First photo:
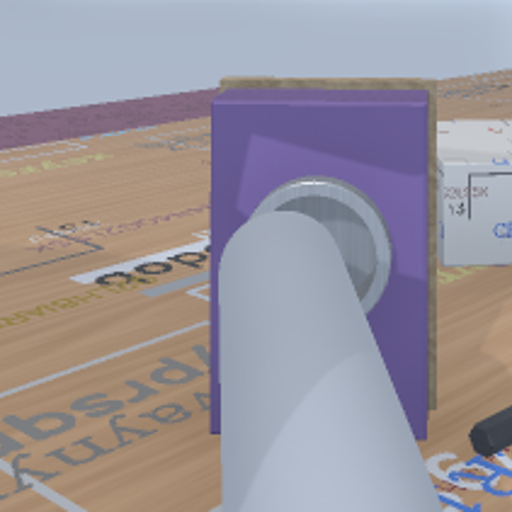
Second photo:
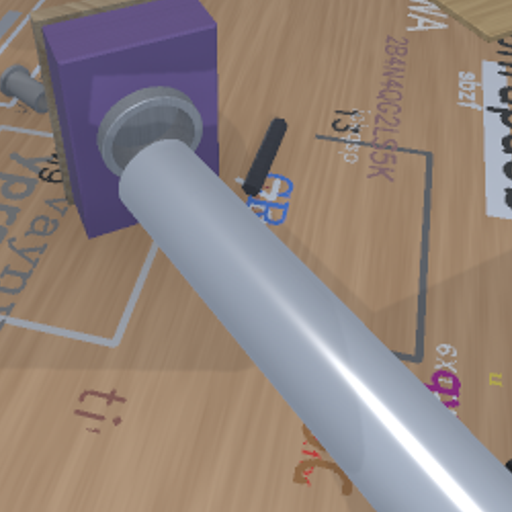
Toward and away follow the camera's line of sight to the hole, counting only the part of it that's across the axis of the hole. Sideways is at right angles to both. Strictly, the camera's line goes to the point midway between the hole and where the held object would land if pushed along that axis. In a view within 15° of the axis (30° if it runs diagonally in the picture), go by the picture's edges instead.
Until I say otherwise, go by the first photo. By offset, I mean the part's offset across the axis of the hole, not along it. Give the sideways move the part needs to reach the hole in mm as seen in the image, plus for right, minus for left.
+5.2 mm
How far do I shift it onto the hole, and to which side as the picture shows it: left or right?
5.2 mm to the right
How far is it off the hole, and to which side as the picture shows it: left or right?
5.2 mm to the left
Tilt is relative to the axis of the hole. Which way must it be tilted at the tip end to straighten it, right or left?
right
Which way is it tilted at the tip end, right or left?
left
